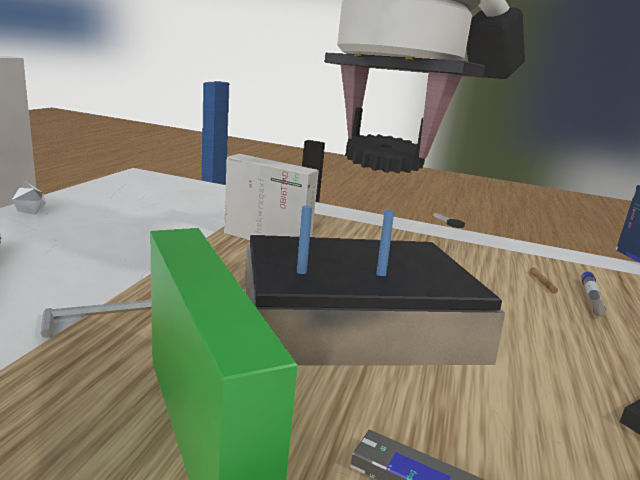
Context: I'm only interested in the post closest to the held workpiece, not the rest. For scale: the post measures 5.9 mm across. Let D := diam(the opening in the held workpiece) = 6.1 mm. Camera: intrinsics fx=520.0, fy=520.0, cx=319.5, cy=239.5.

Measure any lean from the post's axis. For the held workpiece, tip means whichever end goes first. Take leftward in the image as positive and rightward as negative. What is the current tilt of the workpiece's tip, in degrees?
2°
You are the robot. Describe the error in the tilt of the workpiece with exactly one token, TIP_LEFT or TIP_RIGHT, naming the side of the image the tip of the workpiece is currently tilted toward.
TIP_LEFT
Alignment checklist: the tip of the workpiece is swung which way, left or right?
left
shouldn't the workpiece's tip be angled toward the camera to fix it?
yes
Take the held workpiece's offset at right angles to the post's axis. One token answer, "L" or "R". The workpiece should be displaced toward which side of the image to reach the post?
R
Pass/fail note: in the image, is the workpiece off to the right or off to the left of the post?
Off to the left
